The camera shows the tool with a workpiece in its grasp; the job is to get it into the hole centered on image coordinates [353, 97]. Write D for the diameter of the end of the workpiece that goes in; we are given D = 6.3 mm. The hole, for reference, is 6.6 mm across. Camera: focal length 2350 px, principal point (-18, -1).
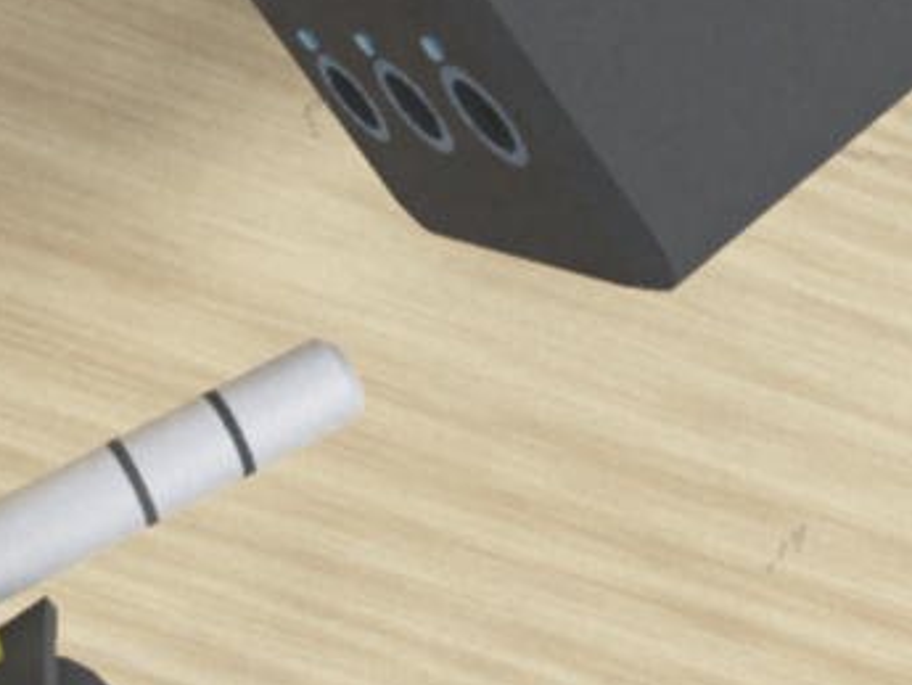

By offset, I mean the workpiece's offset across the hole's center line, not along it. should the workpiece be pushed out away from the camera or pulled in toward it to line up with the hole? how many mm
pushed out away from the camera, 24.6 mm
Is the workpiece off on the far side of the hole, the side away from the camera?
No
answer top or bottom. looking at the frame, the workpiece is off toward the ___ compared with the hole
bottom
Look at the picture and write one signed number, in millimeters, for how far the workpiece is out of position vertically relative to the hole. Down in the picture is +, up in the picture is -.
+15.6 mm
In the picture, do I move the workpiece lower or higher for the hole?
Move it higher in the picture.
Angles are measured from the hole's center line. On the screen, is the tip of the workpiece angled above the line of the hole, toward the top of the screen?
No
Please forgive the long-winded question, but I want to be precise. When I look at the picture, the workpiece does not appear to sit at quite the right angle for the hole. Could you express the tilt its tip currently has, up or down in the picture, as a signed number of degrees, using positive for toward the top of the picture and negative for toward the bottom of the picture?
-12°
